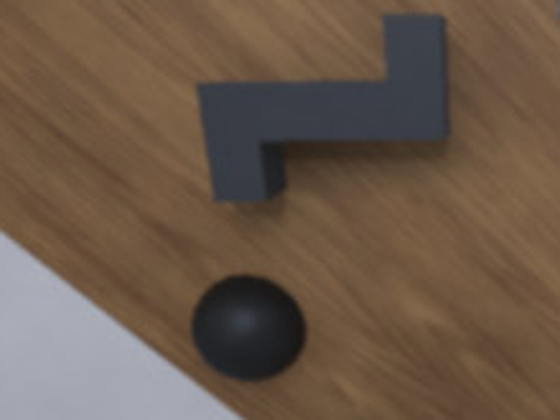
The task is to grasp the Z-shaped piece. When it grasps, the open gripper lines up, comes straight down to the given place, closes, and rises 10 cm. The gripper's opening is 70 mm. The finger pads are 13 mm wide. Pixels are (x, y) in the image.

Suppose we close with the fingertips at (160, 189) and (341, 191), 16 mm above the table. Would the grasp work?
Yes
